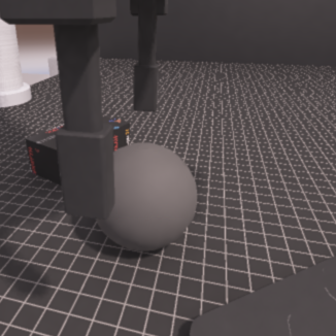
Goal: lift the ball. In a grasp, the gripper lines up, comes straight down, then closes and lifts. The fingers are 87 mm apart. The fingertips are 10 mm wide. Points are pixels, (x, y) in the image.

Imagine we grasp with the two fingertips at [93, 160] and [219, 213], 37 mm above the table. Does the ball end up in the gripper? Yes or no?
Yes
